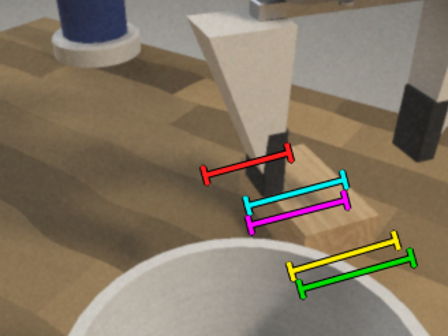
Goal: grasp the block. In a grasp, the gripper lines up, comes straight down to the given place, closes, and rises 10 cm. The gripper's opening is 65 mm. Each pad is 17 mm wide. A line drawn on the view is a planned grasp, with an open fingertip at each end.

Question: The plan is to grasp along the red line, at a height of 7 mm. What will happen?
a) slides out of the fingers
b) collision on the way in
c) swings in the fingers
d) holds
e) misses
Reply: e
